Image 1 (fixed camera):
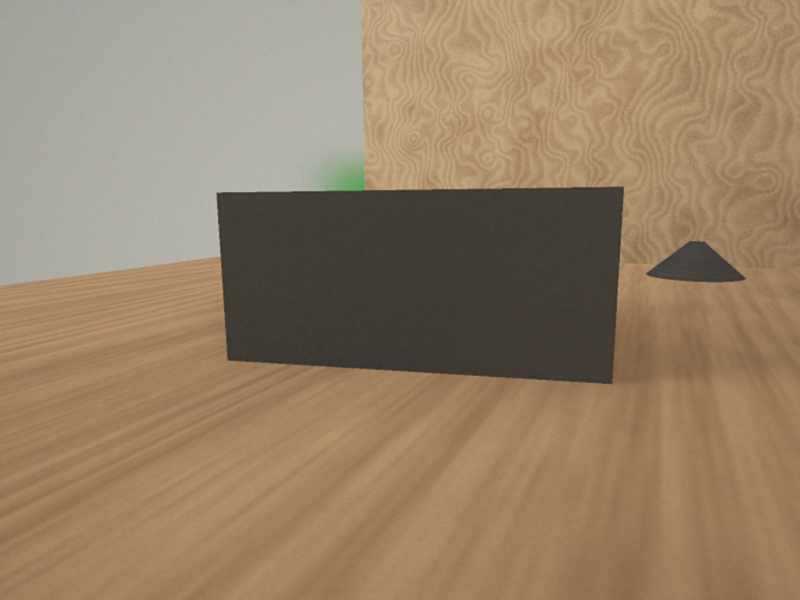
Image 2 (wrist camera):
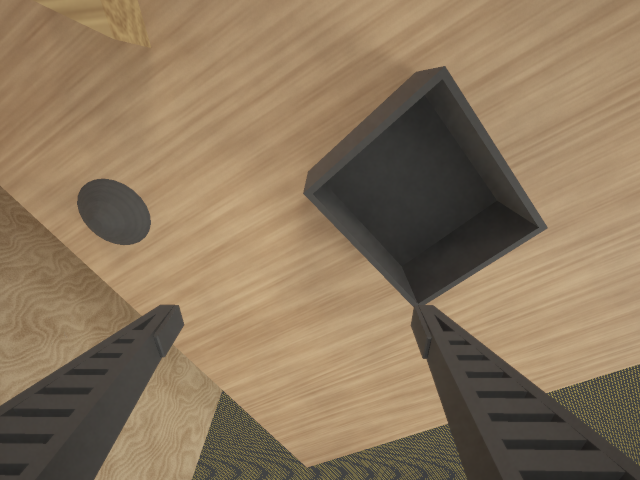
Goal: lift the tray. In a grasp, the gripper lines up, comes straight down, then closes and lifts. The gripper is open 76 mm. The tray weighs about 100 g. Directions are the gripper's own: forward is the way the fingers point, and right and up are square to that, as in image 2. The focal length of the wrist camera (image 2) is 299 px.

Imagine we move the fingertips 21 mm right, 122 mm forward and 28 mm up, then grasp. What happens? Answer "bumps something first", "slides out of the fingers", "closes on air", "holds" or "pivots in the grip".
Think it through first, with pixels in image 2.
Open fingertips: (284, 155) and (401, 154)
Their height above the table: 22 mm
Way in: clear.
The fingers overlap it by 31 mm from their tips.
Width at the pads: 16 mm
Once gripped, the pads press on it head-on.
Weight: about 100 g
Center of mass: (413, 194), 60 mm horizontally from the middle of where it's gripped
The pads can hold that.
Answer: holds

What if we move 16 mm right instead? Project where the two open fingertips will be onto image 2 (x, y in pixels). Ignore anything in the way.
(230, 314) and (461, 315)

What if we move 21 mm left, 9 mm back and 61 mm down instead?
(153, 449) and (343, 451)

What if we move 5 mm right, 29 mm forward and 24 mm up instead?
(212, 215) and (412, 214)

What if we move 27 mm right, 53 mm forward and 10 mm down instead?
(284, 259) and (435, 258)

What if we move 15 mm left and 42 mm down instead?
(169, 397) and (360, 399)

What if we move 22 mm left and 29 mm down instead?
(142, 374) and (343, 376)

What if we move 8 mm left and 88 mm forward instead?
(231, 215) and (359, 214)

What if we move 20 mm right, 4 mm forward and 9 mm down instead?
(246, 326) and (461, 327)
